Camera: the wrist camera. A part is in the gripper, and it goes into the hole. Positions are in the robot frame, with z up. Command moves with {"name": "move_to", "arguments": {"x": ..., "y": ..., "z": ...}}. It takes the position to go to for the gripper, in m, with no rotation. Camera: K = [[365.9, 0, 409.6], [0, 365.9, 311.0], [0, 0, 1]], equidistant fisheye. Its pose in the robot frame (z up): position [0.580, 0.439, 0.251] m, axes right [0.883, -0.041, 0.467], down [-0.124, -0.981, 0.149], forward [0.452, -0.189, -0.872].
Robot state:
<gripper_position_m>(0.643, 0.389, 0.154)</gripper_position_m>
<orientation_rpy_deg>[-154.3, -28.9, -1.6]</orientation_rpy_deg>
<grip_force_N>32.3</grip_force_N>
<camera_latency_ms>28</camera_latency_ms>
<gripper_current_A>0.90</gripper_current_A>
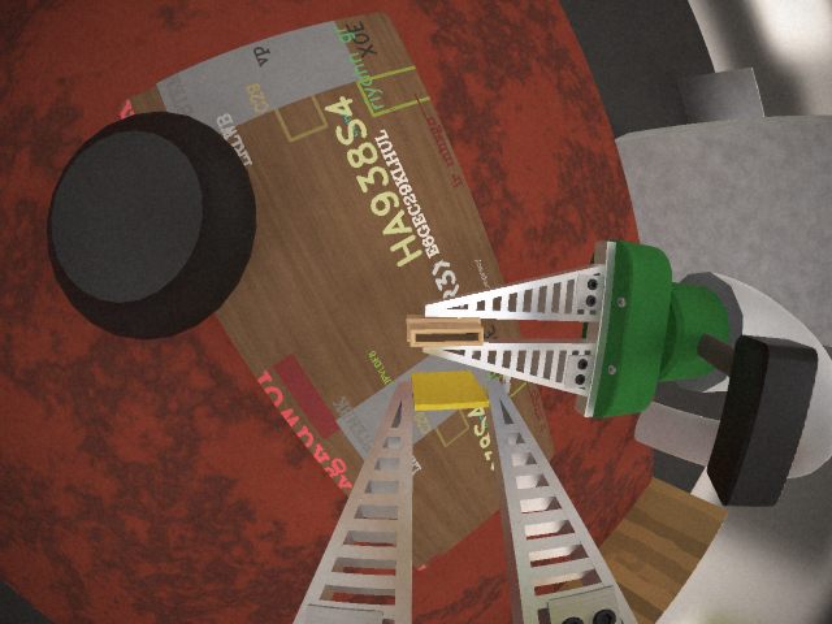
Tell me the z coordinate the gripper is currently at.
0.154
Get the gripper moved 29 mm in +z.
{"name": "move_to", "arguments": {"x": 0.643, "y": 0.389, "z": 0.183}}
